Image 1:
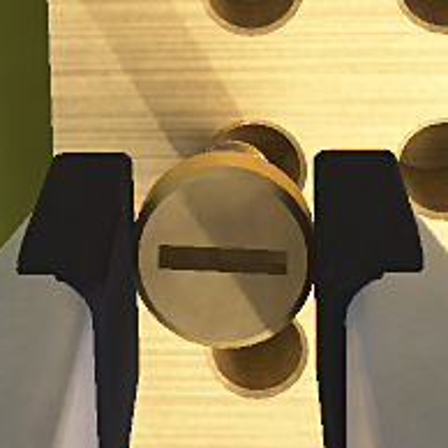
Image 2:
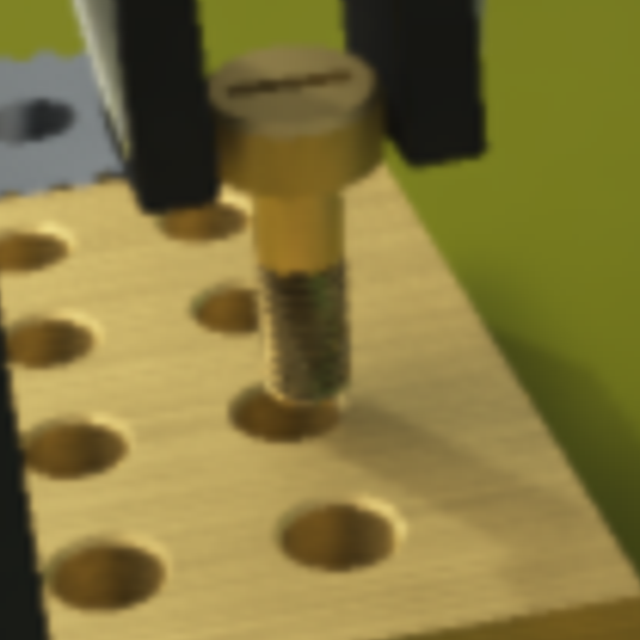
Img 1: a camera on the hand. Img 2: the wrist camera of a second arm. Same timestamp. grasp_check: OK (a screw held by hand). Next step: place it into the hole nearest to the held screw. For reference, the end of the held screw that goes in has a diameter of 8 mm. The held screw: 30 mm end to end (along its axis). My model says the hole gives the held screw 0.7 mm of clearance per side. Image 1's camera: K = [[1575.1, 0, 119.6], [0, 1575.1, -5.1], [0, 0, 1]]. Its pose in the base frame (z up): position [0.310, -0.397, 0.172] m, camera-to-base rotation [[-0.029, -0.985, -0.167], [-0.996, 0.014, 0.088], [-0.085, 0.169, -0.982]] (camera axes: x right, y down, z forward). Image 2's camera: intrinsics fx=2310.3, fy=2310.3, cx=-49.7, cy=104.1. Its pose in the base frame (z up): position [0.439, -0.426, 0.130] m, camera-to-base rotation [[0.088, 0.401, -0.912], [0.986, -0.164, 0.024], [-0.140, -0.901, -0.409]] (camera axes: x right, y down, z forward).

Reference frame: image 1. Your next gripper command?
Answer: Tilt the screw's back end 4° away from the camera, pivoting on its tip. Shift the screw 2.0 mm right. Then slide it straight in.
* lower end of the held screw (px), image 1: (233, 178)
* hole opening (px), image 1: (253, 170)
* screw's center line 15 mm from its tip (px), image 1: (228, 215)
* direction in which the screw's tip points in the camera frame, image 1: [0.10, -0.10, 0.99]
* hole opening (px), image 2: (287, 409)
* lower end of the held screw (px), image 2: (307, 380)
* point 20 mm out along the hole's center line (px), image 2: (268, 210)
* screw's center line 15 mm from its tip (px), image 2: (298, 236)
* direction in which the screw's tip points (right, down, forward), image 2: [0.12, 0.88, 0.47]
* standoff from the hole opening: 2.5 mm
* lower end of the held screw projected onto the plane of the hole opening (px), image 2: (309, 405)
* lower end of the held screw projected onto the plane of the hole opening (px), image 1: (233, 171)
